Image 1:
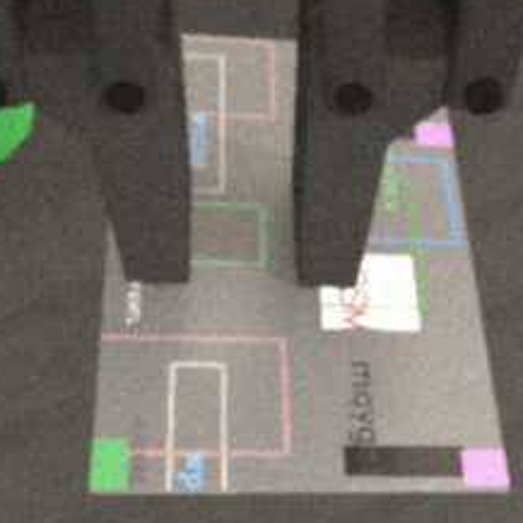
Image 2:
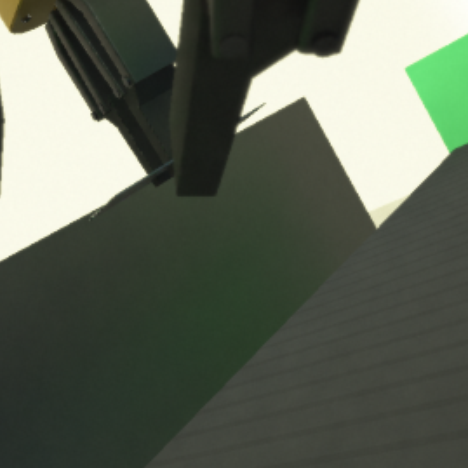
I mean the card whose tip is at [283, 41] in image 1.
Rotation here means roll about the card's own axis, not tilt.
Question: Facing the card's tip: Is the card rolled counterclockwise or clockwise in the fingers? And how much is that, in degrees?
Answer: 3° counterclockwise

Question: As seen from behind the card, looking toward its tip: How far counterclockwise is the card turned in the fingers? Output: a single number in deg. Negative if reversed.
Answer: -3

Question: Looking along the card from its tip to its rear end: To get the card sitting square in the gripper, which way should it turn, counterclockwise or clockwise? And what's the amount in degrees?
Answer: 3° clockwise
